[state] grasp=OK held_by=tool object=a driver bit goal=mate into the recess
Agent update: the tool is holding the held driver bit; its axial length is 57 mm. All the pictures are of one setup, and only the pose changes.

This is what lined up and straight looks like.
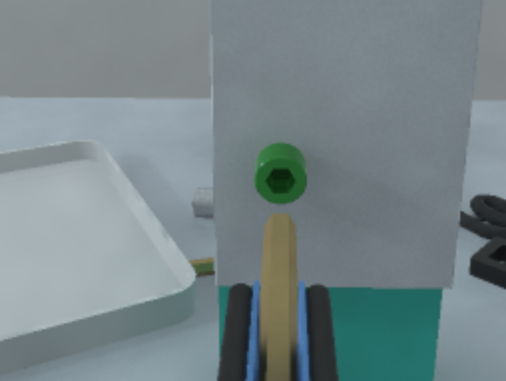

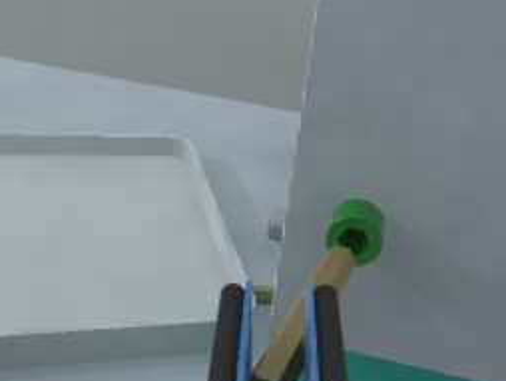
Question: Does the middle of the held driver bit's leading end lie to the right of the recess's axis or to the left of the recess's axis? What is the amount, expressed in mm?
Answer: 2.1 mm left
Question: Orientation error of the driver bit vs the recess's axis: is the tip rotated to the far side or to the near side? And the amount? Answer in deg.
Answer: 8° to the far side

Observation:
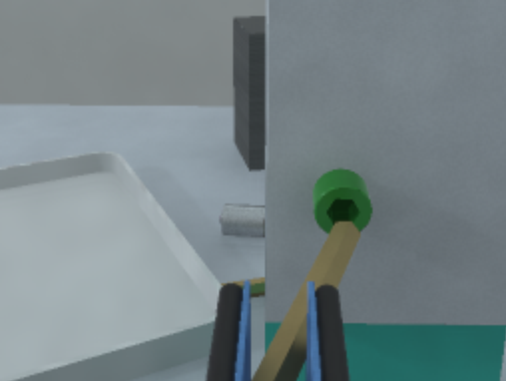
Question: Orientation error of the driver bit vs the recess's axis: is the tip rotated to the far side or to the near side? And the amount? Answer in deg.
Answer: 5° to the far side

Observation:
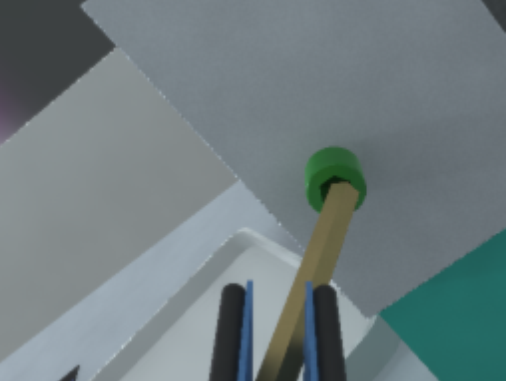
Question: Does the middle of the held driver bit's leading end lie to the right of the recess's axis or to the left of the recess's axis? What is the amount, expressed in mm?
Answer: 1.6 mm right
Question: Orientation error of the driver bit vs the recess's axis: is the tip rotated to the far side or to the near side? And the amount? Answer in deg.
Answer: 9° to the near side

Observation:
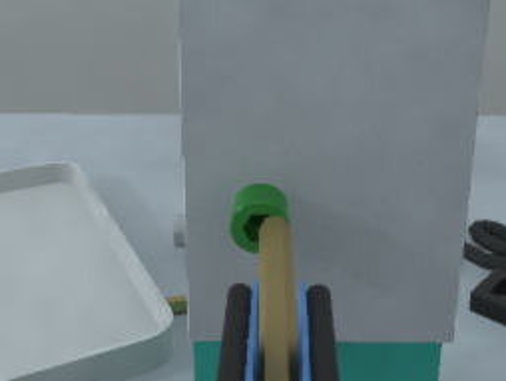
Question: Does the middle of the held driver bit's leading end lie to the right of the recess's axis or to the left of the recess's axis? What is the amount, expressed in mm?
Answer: 3.4 mm right
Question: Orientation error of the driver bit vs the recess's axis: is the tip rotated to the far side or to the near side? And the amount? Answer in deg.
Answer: 1° to the far side
